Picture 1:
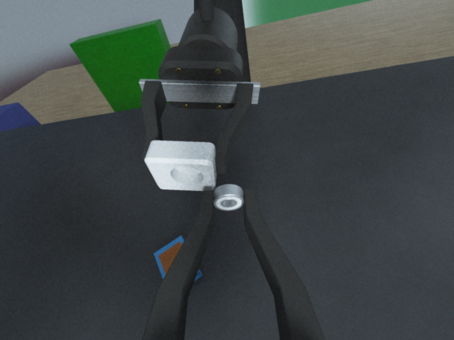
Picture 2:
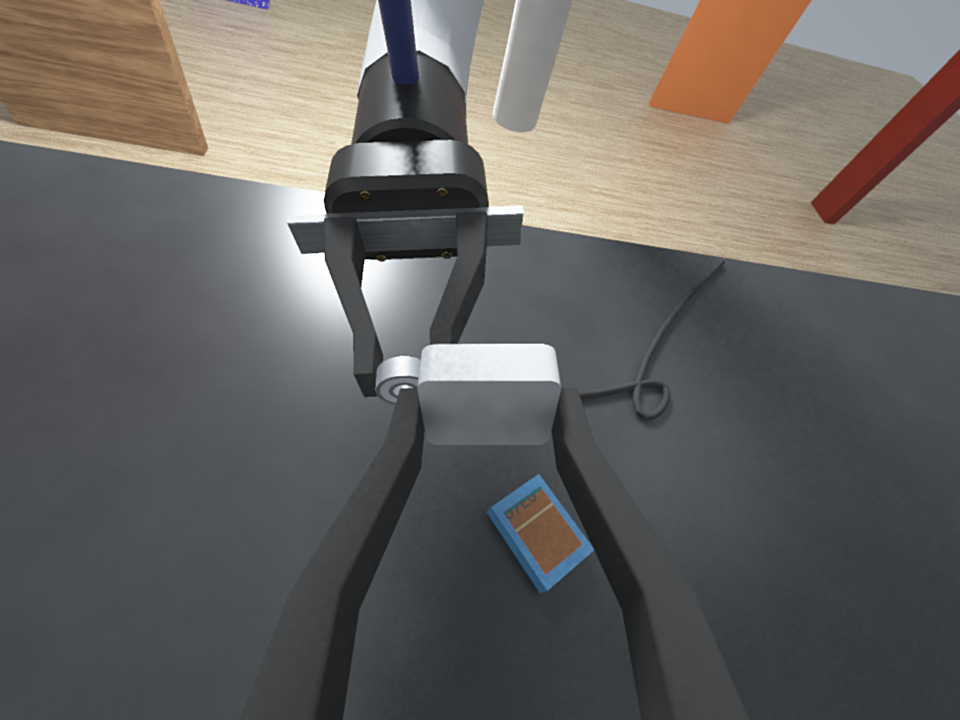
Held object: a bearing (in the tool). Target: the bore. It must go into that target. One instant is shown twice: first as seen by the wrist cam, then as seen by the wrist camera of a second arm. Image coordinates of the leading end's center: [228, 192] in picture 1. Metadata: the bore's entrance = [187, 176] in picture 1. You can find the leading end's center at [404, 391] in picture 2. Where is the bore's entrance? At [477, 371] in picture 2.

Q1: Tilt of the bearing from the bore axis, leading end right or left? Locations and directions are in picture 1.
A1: Left
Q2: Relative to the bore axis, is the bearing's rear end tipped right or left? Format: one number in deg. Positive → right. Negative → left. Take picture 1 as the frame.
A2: 5
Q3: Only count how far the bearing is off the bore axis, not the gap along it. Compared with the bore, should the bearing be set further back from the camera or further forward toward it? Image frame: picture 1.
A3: Further forward
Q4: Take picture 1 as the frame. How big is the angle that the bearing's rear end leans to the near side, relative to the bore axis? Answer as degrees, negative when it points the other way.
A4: 6
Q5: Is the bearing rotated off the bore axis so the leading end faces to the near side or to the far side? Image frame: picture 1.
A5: Far side
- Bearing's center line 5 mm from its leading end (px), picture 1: [228, 198]
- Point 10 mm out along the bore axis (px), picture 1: [184, 189]
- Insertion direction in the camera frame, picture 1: [0.05, -0.82, 0.57]
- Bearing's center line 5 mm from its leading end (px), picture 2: [404, 379]
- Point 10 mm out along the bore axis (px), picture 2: [477, 349]
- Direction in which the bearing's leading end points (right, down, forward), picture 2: [0.10, 0.80, -0.59]
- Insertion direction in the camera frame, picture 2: [0.00, 0.75, -0.66]
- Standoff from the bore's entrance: 3 mm
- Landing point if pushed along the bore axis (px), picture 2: [403, 397]
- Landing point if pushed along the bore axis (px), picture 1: [228, 189]
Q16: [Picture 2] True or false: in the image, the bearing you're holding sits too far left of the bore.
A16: True
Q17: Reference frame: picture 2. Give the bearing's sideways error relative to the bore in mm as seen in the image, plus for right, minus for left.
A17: -25 mm
